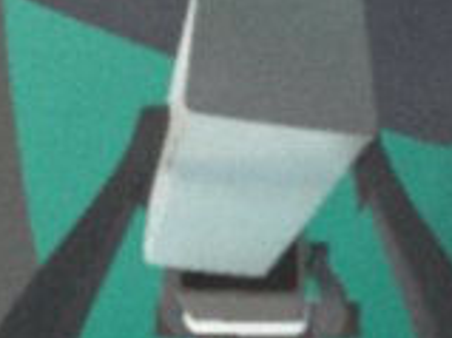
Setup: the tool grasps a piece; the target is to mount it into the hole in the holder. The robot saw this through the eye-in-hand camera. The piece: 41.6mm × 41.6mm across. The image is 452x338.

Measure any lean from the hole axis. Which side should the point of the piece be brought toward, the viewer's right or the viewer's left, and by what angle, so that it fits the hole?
The viewer's right, 15°
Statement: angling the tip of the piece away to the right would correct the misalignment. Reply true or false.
true
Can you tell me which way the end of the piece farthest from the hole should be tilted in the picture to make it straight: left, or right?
Left
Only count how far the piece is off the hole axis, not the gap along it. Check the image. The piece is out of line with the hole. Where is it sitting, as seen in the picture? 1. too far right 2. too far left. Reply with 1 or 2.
2
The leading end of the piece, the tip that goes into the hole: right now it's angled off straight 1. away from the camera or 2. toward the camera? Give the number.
1
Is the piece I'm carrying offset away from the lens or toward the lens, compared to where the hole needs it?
It's offset away from the lens.
